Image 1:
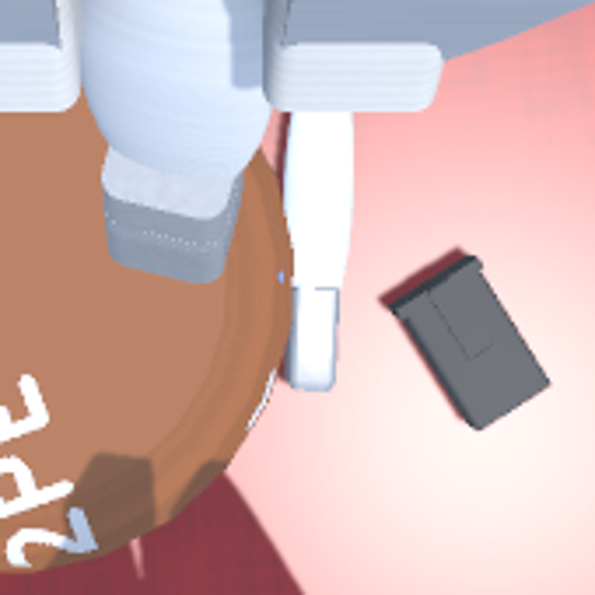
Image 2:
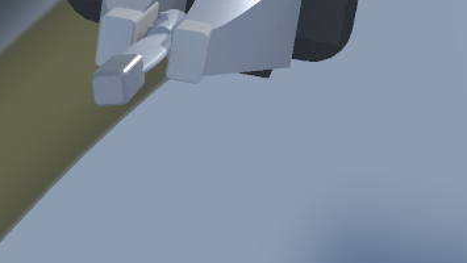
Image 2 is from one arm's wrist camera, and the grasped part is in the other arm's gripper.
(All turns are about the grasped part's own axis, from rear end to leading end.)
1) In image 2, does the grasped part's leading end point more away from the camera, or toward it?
Toward

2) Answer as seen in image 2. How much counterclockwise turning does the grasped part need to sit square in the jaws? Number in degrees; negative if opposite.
-14
